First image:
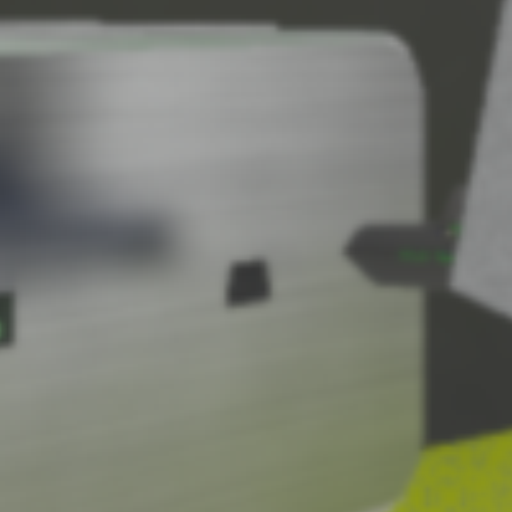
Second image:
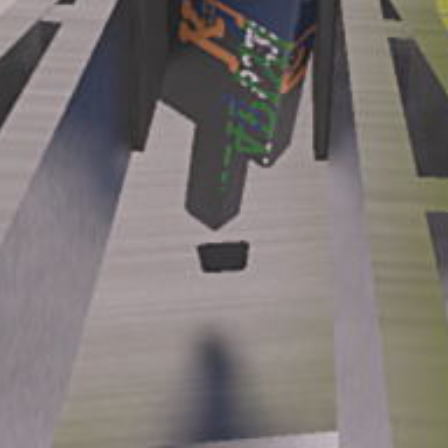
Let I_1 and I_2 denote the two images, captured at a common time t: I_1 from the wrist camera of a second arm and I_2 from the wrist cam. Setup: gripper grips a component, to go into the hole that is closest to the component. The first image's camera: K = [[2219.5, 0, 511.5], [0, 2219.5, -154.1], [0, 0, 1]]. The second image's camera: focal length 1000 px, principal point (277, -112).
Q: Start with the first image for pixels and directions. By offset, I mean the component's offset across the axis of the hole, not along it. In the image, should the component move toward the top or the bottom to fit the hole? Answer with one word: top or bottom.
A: bottom
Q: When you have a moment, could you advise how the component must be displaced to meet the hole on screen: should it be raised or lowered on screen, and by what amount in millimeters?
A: Lowered, 3.9 mm
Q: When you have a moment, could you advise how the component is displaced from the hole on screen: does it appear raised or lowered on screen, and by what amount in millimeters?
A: Raised, 3.9 mm
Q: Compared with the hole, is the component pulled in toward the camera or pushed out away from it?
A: Pushed out
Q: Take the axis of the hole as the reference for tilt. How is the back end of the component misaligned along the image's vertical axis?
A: Tilted up
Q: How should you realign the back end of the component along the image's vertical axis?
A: Tilt it down
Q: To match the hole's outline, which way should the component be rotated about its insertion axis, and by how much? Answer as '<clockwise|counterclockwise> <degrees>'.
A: counterclockwise 39
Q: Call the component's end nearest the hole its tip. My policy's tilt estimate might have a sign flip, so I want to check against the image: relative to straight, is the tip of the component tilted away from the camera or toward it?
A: The tip is tilted away from the camera.
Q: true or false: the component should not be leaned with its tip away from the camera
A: true
